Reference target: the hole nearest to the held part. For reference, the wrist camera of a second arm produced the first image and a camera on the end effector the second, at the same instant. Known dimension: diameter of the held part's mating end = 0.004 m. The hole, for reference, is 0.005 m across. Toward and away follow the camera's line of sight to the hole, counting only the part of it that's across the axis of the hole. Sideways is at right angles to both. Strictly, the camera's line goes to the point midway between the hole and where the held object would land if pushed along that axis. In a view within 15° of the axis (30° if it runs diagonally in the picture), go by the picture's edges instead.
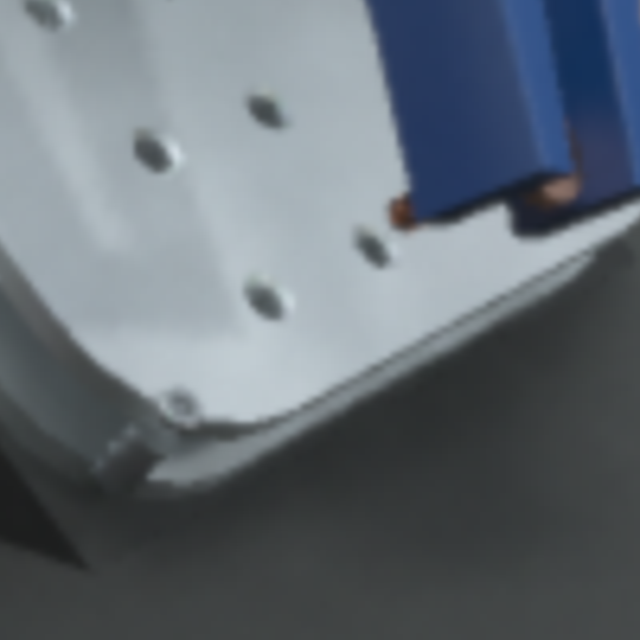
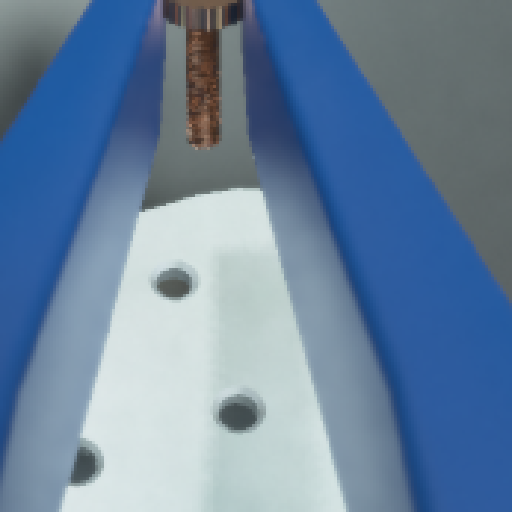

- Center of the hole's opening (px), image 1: (269, 297)
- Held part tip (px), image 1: (400, 216)
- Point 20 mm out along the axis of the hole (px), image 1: (373, 191)
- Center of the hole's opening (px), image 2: (174, 280)
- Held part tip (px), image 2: (203, 140)
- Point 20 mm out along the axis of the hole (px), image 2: (181, 199)
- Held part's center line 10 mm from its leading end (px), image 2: (203, 70)
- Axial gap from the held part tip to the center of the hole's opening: 24 mm
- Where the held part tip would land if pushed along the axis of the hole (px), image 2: (192, 243)
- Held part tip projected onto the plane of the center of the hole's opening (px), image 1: (270, 344)
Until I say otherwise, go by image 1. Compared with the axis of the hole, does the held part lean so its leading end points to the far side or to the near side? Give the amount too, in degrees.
Hard to tell from this view: probably between 13 degrees to the near side and 36 degrees to the far side. I'd look again from closer, or from another side.
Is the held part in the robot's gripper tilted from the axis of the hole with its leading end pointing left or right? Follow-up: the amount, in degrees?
Can't tell exactly from this view: somewhere between 33 degrees left and 15 degrees right. I'd look again from closer, or from another side.
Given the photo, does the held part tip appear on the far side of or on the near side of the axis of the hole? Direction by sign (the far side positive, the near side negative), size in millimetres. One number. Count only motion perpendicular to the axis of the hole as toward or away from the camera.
-5
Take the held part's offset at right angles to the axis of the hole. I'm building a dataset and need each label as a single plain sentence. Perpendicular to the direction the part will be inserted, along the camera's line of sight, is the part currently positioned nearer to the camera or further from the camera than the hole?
It is positioned nearer to the camera.
